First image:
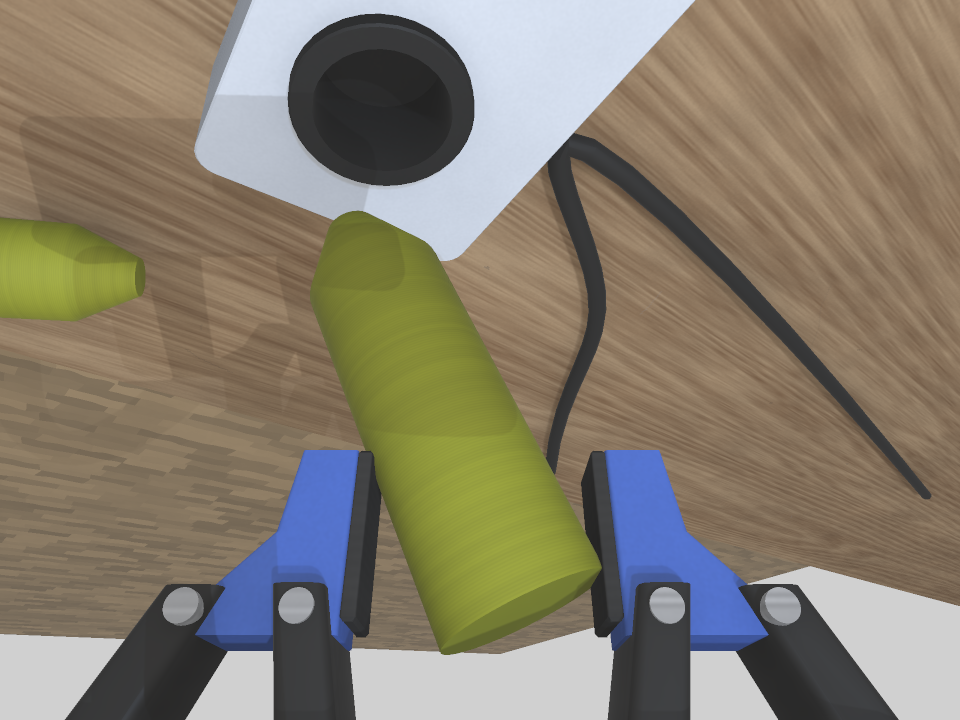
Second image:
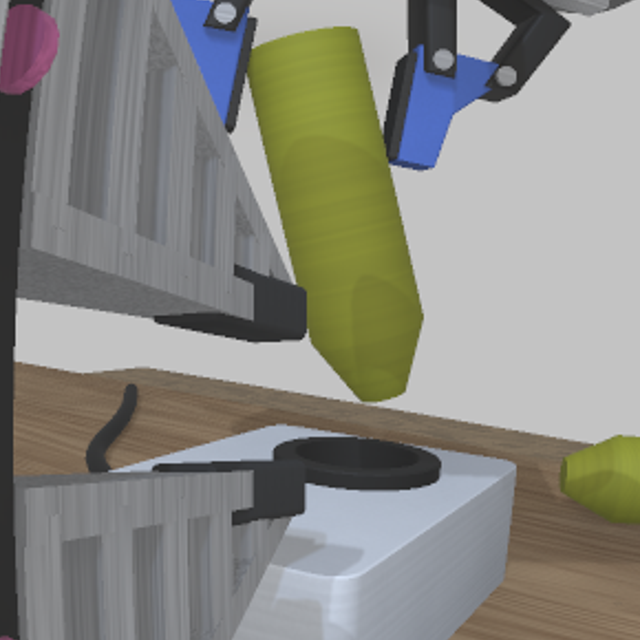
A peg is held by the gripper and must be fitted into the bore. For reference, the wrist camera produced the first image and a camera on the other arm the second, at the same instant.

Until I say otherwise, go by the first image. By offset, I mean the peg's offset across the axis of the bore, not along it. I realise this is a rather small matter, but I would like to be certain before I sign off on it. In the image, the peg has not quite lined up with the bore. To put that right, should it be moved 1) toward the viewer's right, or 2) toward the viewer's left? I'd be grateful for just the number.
1

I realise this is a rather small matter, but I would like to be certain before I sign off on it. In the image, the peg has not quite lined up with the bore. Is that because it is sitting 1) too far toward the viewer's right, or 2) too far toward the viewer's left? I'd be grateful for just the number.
2

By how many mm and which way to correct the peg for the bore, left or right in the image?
6.2 mm right

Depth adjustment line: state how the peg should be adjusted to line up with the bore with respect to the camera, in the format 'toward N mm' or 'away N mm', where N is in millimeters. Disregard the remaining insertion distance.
toward 21.6 mm

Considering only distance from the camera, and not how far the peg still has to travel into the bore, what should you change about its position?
Move it closer to the camera

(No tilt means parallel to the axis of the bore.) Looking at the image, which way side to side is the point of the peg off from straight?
Left
